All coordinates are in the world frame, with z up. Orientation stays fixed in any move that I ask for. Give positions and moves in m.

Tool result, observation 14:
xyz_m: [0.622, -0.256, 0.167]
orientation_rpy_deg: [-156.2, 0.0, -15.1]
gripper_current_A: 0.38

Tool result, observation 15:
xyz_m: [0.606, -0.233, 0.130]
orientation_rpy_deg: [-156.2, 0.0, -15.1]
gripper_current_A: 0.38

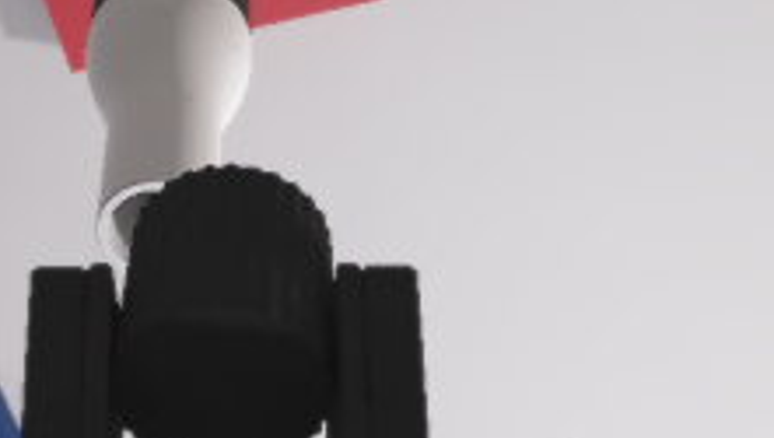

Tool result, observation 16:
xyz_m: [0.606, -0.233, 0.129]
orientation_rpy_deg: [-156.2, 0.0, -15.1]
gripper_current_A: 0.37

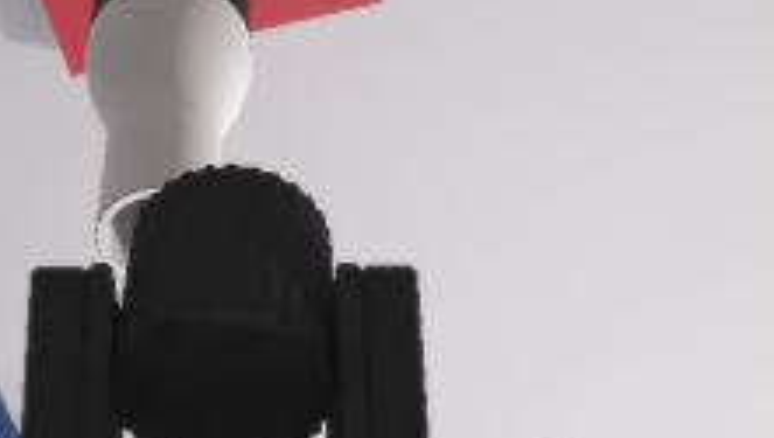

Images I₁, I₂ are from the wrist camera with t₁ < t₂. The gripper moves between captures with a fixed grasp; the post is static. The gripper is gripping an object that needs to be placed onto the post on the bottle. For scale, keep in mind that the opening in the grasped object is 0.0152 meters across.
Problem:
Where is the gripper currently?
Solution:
[0.606, -0.233, 0.129]
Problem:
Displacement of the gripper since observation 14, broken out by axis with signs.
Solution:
[-0.016, 0.023, -0.038]
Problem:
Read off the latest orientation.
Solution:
[-156.2, 0.0, -15.1]
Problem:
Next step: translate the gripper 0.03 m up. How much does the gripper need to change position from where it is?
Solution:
[0.000, 0.000, 0.030]
